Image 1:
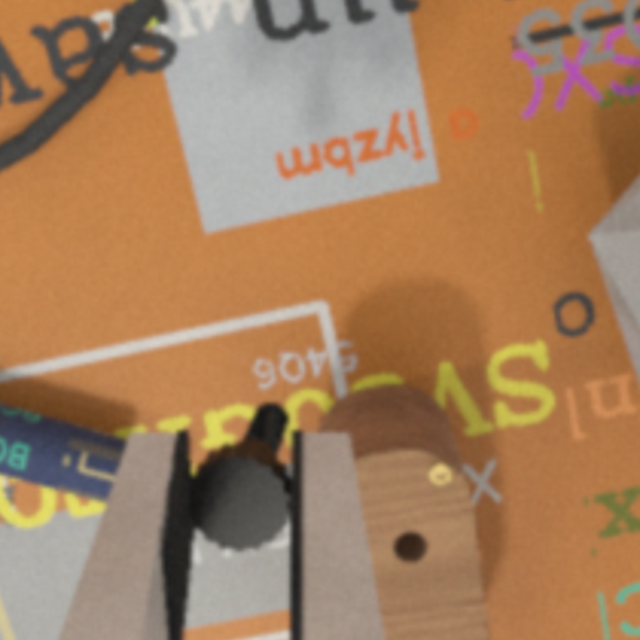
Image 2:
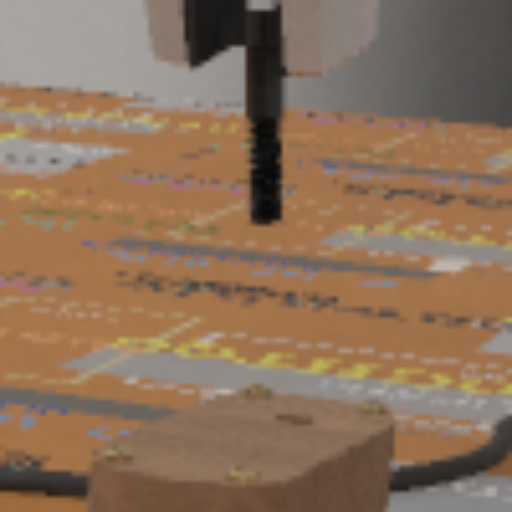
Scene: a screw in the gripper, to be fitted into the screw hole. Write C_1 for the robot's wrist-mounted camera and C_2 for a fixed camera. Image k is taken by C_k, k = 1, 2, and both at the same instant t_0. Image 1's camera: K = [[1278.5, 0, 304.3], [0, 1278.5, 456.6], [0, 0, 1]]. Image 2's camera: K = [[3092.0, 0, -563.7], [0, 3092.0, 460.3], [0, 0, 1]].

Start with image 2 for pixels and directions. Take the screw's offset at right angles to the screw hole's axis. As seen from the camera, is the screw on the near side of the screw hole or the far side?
far

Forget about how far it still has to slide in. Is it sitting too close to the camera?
No

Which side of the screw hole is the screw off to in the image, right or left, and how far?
Left, 7.3 mm

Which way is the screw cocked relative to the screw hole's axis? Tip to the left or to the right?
right

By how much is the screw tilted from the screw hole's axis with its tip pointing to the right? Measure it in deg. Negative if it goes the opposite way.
6
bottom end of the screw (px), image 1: [271, 418]
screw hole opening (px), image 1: [410, 547]
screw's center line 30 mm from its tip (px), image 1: [242, 492]
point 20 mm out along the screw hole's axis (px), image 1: [419, 597]
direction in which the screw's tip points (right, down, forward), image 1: [0.11, -0.37, 0.92]
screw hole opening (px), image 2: [295, 419]
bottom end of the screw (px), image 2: [266, 222]
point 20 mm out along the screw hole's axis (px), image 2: [308, 289]
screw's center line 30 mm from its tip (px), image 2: [264, 37]
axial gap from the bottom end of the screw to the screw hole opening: 23.7 mm
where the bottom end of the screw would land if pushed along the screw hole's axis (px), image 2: [252, 365]
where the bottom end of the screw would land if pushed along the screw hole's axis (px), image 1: [274, 372]
